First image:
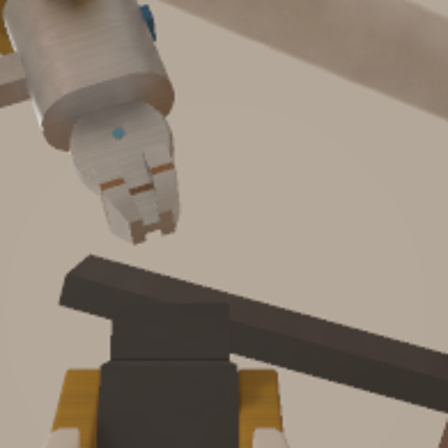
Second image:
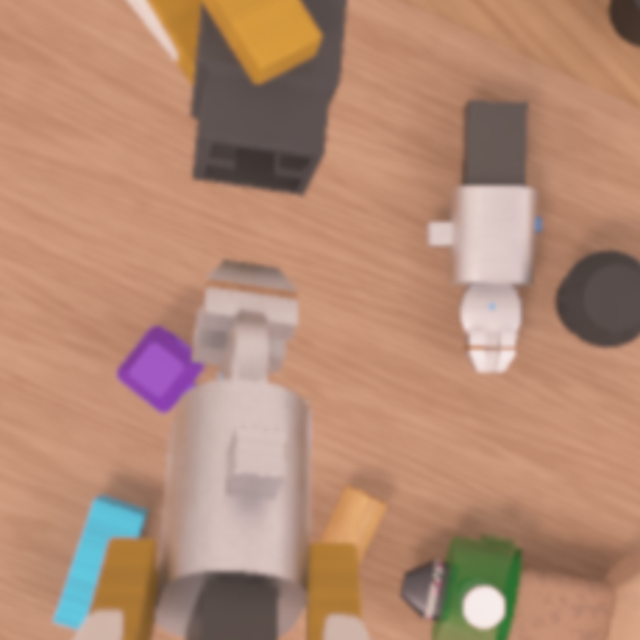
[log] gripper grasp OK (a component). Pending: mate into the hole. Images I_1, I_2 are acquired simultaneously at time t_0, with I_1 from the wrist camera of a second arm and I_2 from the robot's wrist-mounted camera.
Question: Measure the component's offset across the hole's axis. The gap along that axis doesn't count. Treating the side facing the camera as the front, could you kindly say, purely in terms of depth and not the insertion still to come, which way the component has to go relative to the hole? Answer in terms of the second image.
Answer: Toward the back

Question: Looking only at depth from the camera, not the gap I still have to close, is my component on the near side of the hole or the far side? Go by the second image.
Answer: It's on the near side.

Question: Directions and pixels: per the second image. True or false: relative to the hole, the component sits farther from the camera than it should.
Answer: False

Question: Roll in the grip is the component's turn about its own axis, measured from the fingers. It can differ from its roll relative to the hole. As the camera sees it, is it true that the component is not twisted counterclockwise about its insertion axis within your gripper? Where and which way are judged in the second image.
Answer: Yes

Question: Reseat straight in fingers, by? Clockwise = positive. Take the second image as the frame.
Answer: -11°

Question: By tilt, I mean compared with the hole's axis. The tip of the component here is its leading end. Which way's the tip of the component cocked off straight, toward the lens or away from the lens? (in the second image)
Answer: Away

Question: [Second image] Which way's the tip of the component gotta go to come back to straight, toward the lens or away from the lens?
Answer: Toward

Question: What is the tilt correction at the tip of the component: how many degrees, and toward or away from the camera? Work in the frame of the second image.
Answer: 19° toward the camera

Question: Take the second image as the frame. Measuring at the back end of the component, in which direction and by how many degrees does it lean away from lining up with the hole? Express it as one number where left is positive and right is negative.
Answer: -2°

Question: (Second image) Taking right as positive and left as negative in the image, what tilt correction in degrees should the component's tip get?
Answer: 2°

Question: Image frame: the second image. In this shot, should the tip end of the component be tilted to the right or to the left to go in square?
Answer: It should be tilted to the right.
